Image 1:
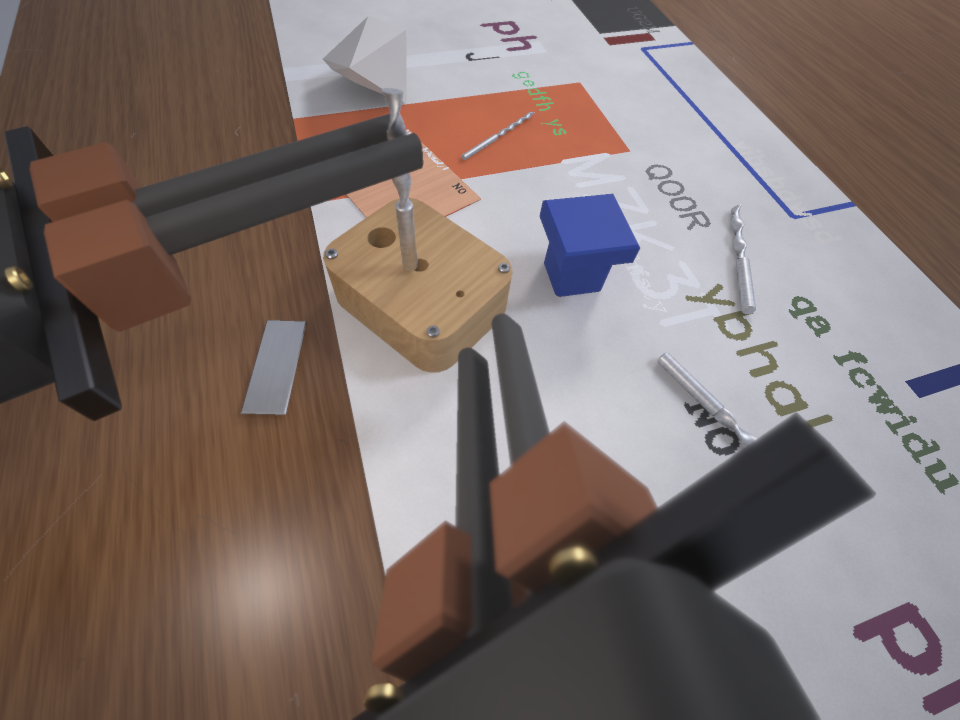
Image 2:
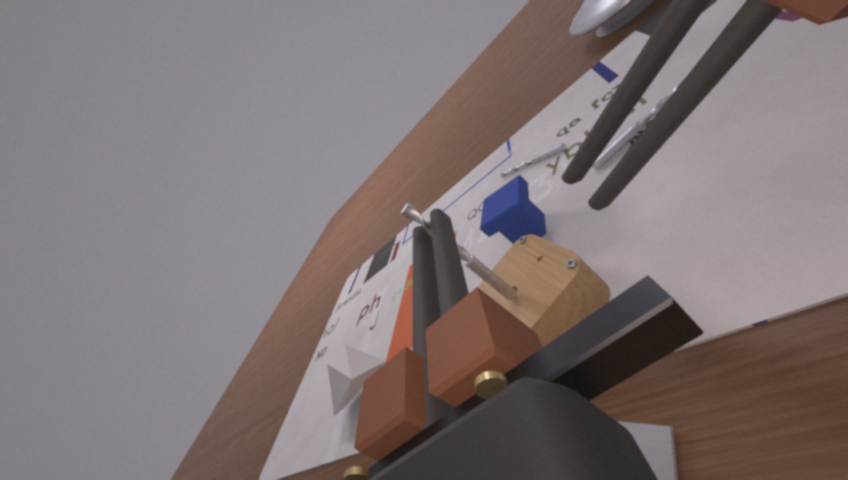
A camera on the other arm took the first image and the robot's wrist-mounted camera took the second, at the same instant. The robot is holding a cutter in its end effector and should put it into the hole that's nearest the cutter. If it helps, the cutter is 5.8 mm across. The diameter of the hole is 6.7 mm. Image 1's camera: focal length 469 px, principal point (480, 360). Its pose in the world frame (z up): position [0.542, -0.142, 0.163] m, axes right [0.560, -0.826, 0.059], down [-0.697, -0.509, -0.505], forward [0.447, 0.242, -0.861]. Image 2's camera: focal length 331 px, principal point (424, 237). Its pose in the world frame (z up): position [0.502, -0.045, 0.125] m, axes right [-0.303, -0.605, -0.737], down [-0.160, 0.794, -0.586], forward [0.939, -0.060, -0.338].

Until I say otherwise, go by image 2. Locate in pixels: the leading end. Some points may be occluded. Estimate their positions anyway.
(512, 295)
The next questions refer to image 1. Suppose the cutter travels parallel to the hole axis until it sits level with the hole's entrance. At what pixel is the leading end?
(410, 268)
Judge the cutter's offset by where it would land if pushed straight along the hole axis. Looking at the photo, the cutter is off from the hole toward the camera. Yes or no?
Yes
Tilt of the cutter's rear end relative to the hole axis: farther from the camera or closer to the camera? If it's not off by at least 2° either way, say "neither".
neither
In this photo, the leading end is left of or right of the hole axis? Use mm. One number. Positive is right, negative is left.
-3.6
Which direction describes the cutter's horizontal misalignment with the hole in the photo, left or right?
Left
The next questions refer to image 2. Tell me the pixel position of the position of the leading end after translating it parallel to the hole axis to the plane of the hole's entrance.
(514, 297)
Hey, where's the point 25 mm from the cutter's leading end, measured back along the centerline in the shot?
(476, 266)
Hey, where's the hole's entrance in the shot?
(511, 292)
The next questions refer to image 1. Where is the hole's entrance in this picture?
(419, 264)
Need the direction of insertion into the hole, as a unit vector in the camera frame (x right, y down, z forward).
[-0.06, 0.51, 0.86]
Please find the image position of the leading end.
(410, 266)
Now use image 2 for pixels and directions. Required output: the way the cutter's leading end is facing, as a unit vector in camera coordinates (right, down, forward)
[0.74, 0.59, 0.34]
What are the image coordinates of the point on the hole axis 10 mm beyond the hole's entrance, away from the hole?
(498, 280)
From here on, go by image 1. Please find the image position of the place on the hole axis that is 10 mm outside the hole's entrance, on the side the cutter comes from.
(418, 246)
